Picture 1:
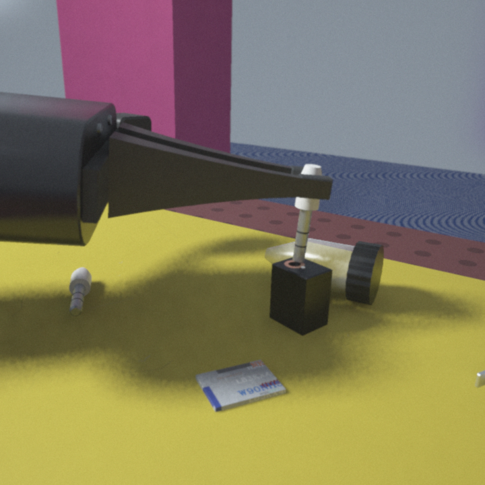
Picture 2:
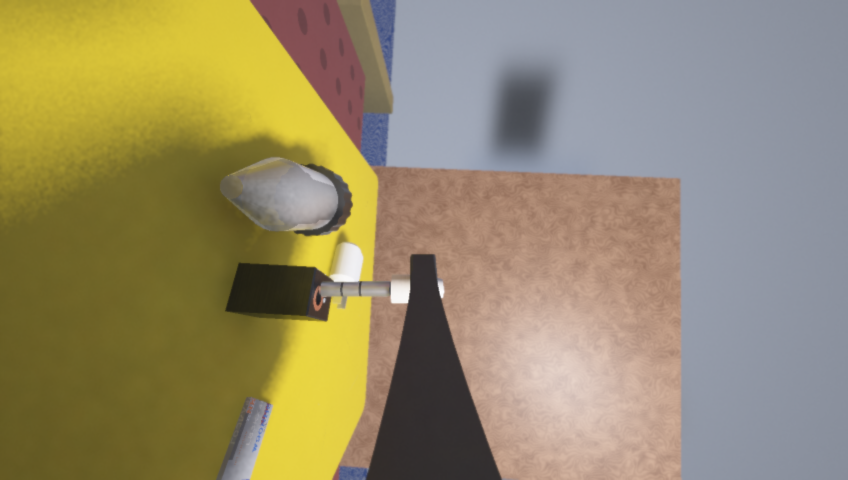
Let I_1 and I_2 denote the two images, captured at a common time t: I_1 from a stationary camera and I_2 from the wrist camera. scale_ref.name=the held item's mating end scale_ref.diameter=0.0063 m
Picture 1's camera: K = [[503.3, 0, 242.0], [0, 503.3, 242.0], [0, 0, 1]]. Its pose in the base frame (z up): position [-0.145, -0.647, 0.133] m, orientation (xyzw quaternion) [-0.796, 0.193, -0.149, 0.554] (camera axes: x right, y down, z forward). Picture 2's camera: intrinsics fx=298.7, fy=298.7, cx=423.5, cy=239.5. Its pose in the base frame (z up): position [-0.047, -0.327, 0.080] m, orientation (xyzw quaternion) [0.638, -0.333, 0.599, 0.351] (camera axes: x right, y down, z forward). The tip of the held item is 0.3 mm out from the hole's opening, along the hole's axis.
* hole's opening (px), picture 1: (294, 264)
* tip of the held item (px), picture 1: (298, 261)
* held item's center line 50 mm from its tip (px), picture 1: (312, 168)
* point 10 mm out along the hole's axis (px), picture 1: (295, 246)
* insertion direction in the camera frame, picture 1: [-0.02, 0.94, 0.34]
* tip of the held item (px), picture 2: (320, 289)
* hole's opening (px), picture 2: (318, 297)
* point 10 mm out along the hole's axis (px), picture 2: (342, 299)
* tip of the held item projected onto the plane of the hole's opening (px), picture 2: (319, 289)
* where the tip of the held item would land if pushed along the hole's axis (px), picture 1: (298, 262)
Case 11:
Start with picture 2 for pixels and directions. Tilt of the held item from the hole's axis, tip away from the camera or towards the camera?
towards
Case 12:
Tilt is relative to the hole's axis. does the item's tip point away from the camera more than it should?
no
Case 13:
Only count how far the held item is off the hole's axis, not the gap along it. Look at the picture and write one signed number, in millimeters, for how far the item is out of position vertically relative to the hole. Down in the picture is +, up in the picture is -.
-4 mm
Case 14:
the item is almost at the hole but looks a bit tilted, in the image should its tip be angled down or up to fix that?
its tip should be angled up.
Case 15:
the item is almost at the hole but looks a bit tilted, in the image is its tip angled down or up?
its tip is angled down.
